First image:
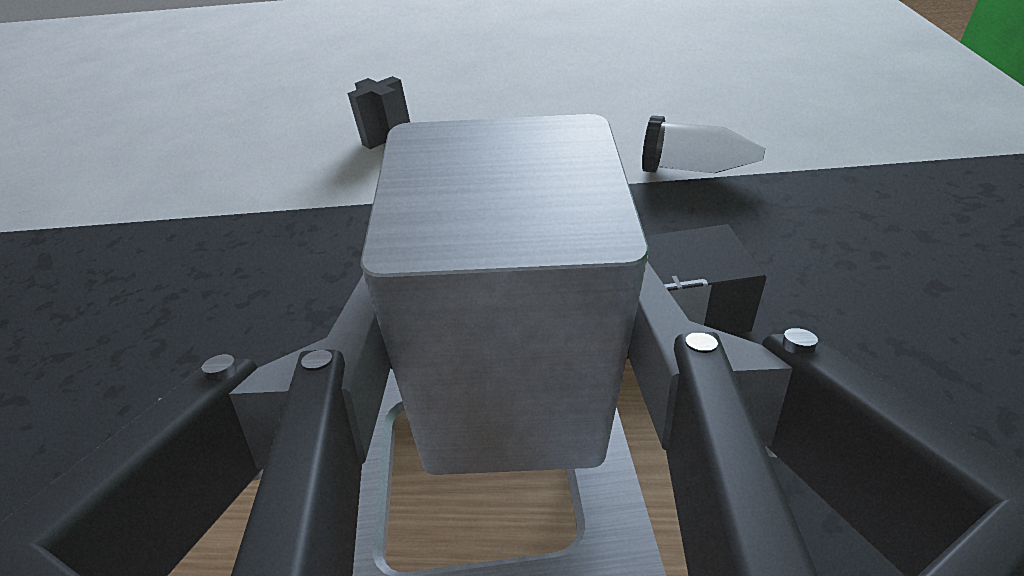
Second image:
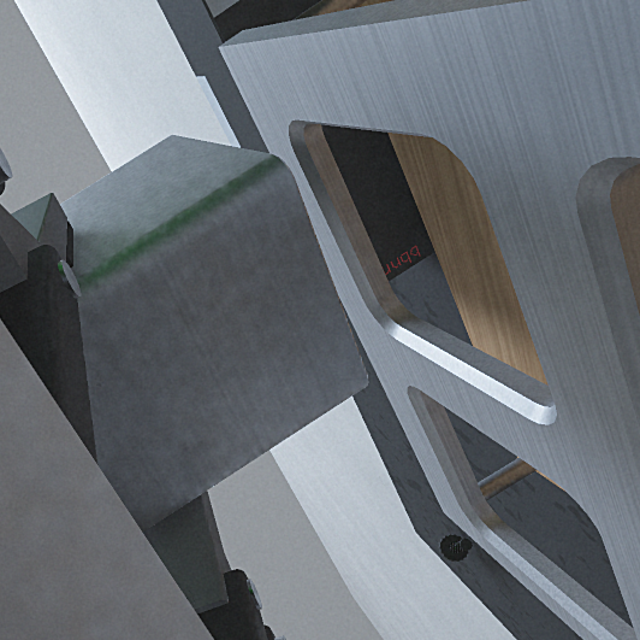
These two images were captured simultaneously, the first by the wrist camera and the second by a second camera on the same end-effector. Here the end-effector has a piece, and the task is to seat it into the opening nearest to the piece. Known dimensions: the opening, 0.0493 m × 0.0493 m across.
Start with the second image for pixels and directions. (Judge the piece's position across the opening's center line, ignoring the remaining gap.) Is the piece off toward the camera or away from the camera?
away from the camera

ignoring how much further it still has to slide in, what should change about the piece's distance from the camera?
make it closer

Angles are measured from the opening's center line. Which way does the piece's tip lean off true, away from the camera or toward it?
Away

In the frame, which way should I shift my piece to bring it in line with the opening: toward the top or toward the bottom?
bottom

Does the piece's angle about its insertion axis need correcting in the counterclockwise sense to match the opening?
Yes.
